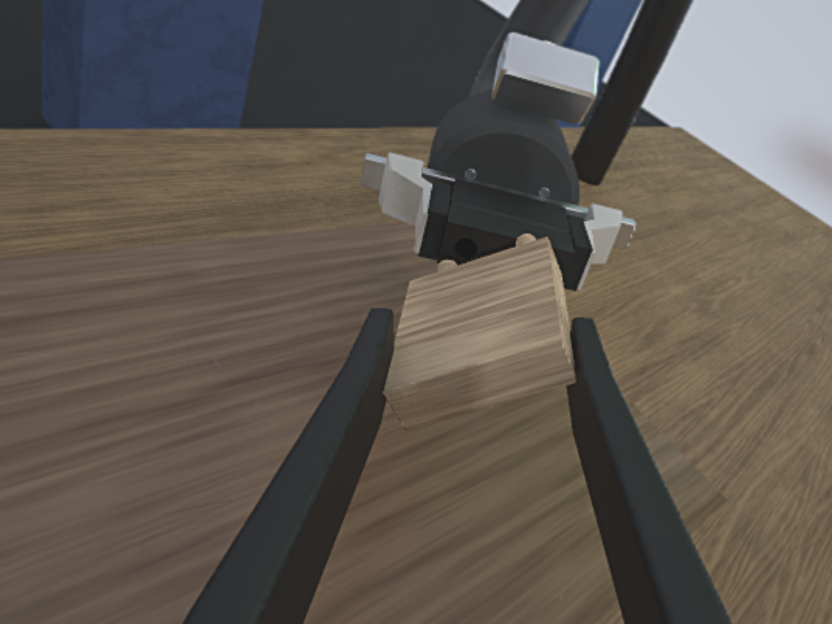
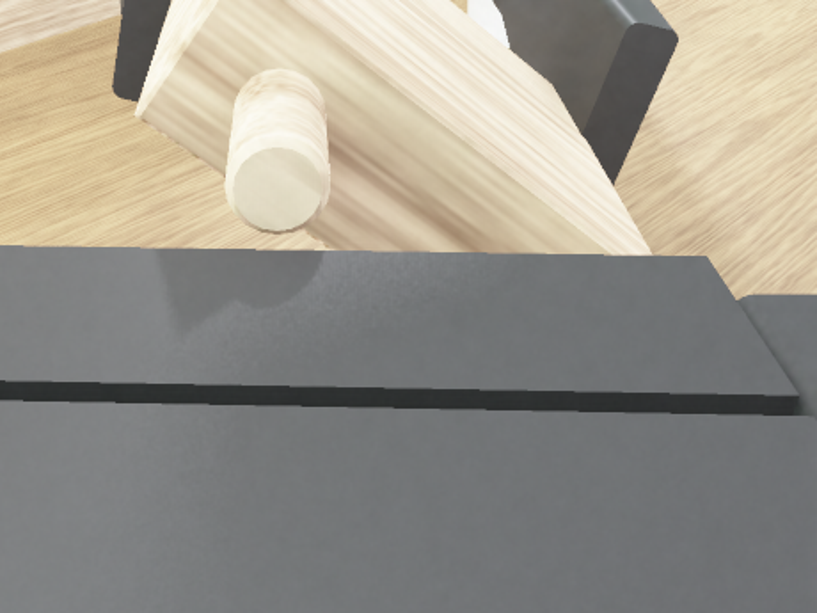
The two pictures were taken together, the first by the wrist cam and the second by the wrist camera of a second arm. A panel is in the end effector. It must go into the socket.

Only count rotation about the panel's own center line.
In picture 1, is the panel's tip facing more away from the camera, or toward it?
Away
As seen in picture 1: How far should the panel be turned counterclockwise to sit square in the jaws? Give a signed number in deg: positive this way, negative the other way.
-24
